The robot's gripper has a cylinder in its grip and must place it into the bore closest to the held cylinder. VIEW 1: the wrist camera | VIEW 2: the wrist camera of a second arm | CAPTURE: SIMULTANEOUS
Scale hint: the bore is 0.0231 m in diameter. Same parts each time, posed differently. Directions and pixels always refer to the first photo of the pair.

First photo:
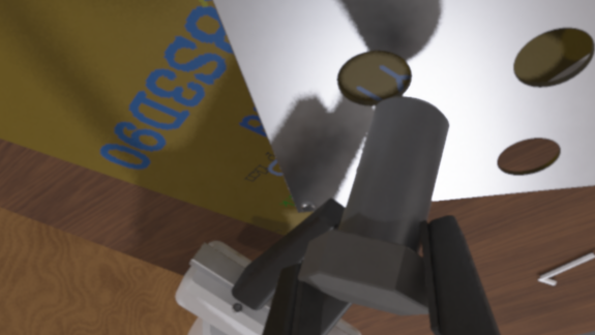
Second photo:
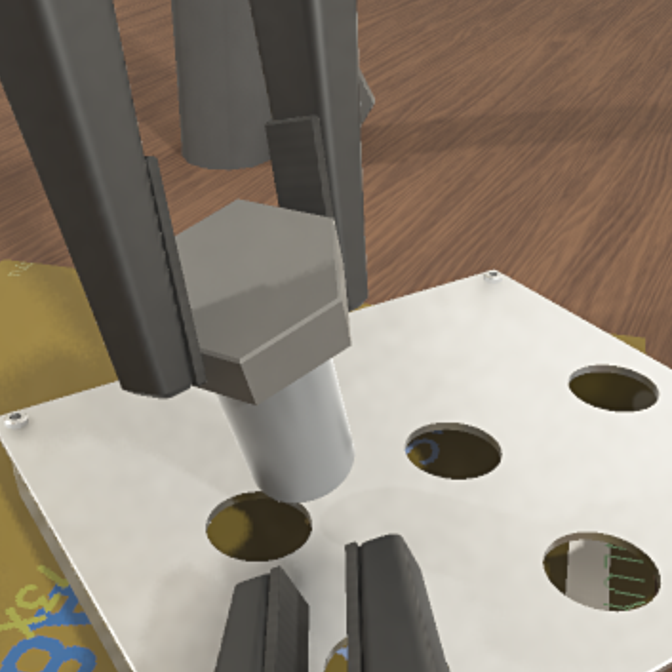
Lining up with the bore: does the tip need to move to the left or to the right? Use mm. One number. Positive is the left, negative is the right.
10.3
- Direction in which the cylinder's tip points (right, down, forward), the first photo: [0.27, -0.91, 0.33]

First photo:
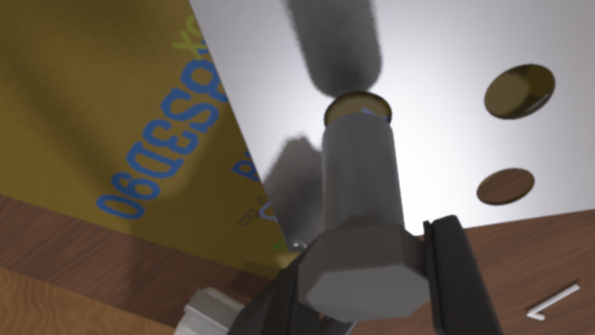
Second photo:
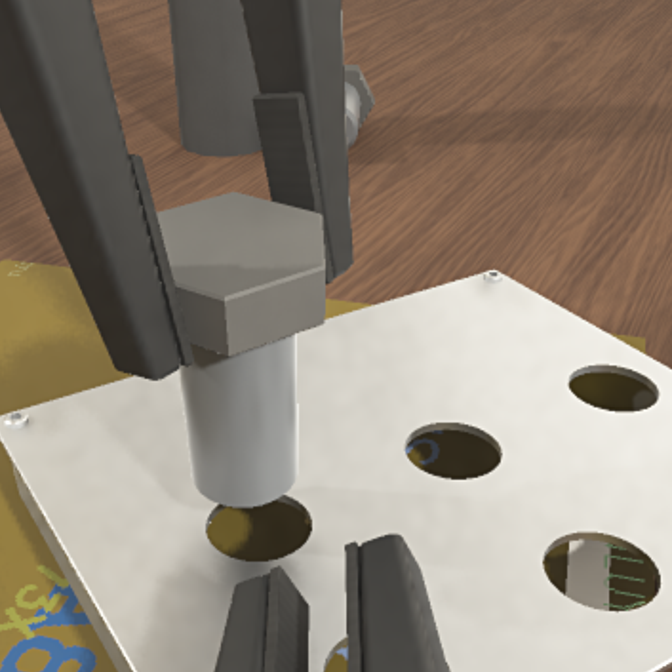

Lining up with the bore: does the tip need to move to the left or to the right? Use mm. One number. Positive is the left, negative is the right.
-0.8
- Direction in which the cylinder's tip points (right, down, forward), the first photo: [-0.05, -0.82, 0.57]

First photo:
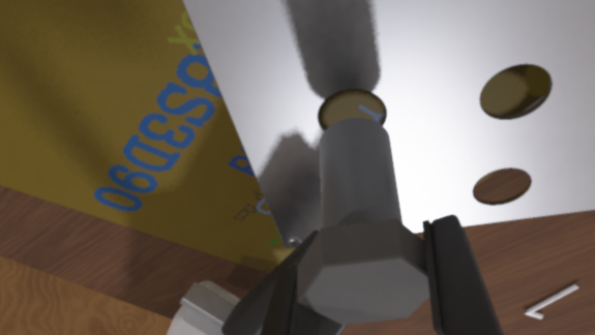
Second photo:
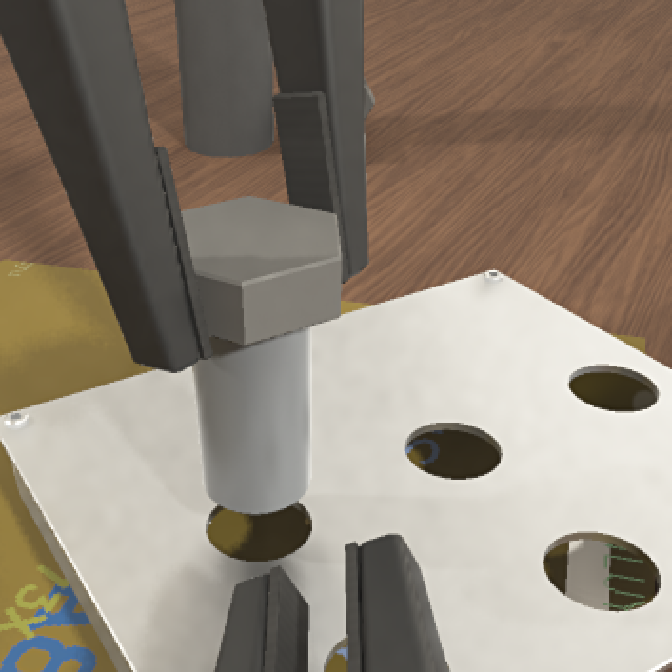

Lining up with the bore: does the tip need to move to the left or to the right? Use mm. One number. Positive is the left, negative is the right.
0.0
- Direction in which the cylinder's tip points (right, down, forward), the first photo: [-0.06, -0.78, 0.62]

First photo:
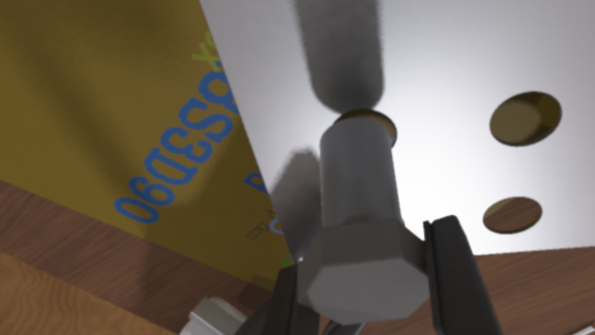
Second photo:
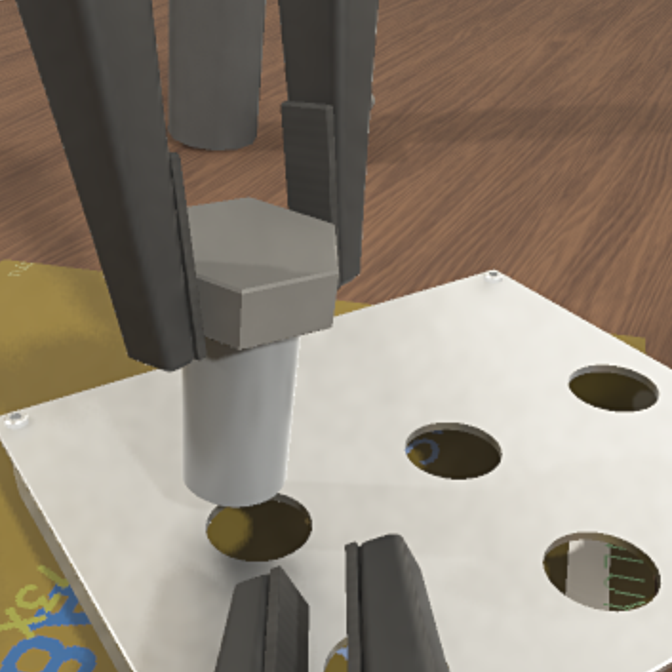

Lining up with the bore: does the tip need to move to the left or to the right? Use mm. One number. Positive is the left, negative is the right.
-2.9
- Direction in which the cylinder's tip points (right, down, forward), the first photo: [-0.06, -0.78, 0.62]

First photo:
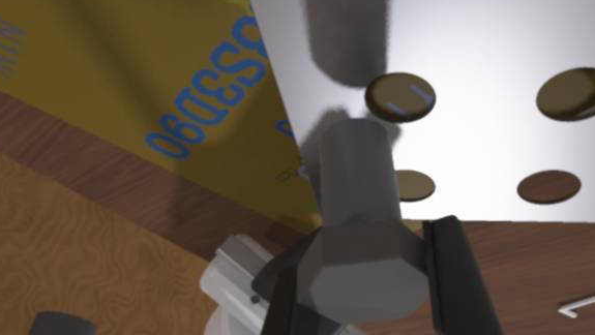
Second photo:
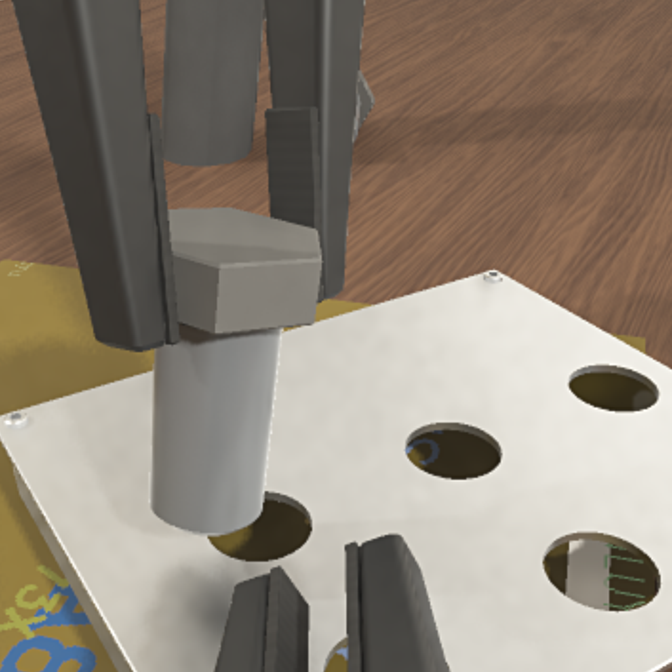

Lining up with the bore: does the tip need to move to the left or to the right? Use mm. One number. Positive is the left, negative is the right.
-13.0
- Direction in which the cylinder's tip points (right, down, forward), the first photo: [-0.06, -0.78, 0.62]
